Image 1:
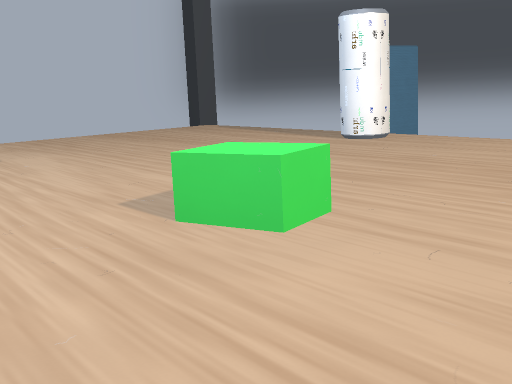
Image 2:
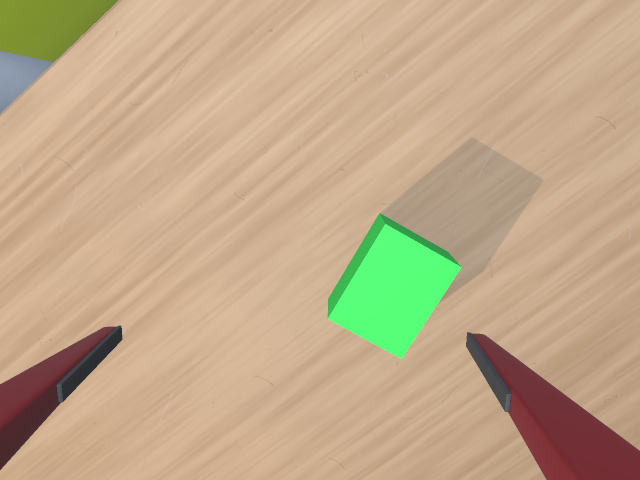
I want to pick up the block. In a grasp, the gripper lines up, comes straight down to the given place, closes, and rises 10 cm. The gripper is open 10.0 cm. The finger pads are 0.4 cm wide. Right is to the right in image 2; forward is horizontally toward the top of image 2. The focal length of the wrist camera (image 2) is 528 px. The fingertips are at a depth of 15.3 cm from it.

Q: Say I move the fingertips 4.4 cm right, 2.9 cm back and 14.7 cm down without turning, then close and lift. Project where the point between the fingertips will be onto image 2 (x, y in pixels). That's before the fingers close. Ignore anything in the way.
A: (388, 281)

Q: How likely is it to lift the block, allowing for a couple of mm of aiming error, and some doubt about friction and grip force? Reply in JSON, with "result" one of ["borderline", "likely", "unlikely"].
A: {"result": "likely"}
